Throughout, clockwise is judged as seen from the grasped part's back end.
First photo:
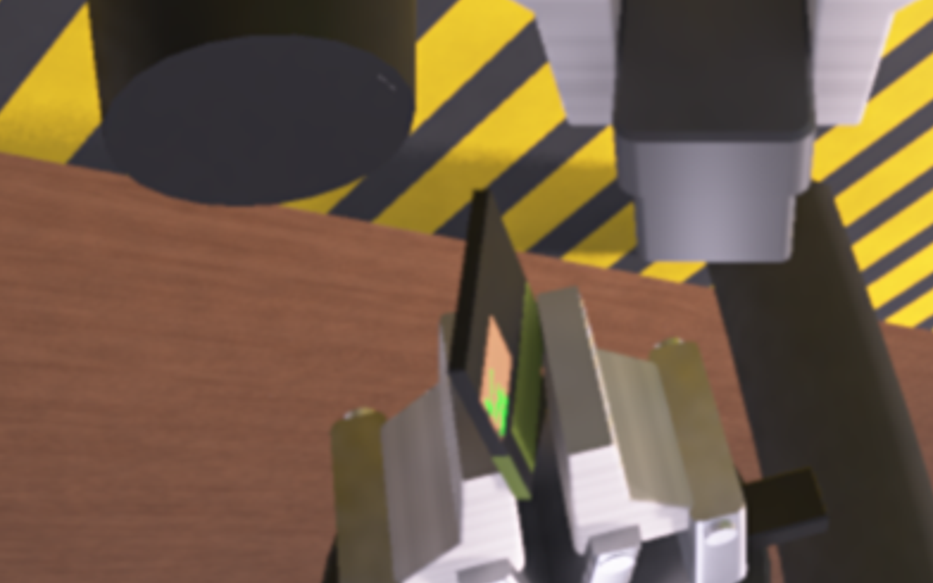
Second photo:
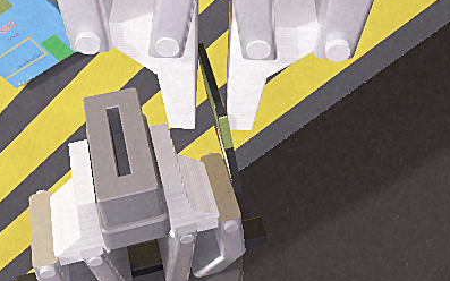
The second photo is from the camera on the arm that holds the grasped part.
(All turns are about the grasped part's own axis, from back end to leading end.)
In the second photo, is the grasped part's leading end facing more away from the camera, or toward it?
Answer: Away
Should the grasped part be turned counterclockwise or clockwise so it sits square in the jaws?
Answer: Clockwise
